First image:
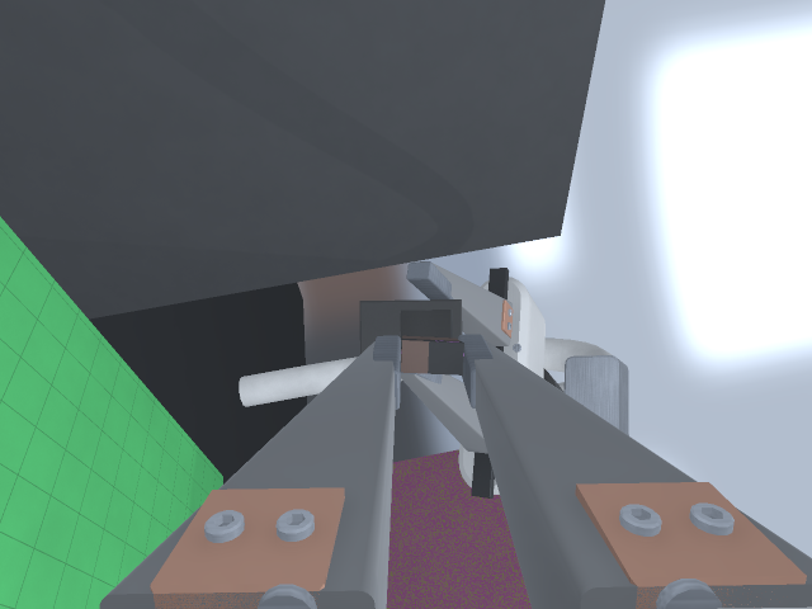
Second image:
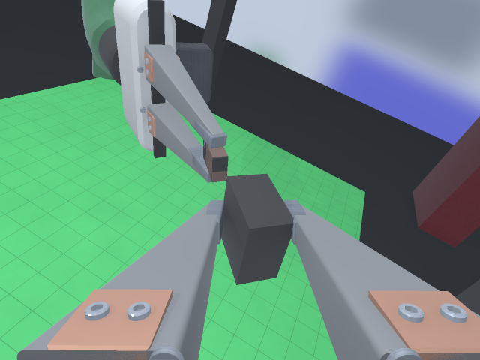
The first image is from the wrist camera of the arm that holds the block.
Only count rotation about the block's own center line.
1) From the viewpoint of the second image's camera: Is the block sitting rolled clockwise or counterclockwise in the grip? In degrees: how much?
Counterclockwise, 4°

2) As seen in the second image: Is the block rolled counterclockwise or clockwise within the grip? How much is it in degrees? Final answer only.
Counterclockwise, 4°

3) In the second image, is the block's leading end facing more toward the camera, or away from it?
Toward
